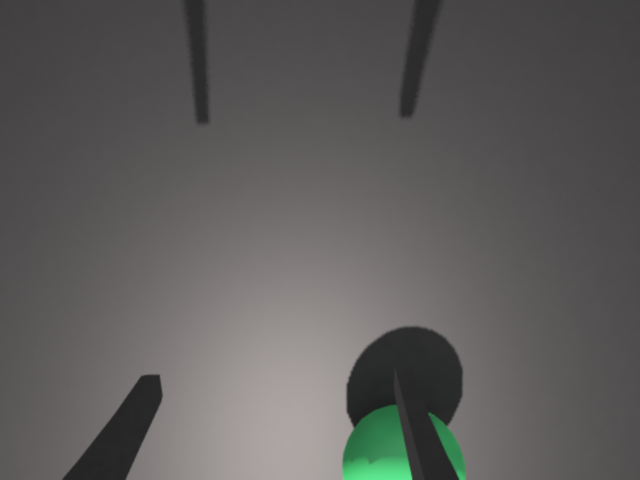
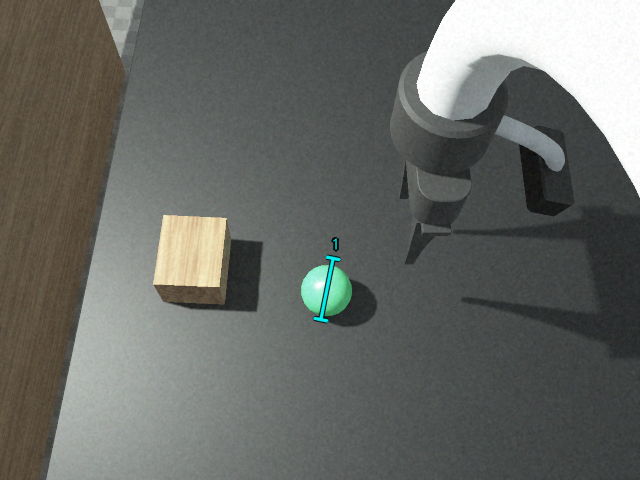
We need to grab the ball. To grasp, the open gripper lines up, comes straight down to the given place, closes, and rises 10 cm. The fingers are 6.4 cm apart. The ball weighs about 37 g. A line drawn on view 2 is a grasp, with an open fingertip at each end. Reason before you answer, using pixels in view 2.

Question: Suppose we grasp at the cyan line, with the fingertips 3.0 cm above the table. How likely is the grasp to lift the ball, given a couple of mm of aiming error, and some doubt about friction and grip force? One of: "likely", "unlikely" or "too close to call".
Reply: Open fingertips: [320, 319] and [333, 258]
Way in: clear.
The fingers overlap it by 1.9 cm from their tips.
Width at the pads: 4.7 cm
Once gripped, the pads press on it about 10° from head-on.
Weight: about 37 g
Center of mass: [326, 290], 0.1 cm horizontally from the middle of where it's gripped
The pads can hold that.
Answer: likely
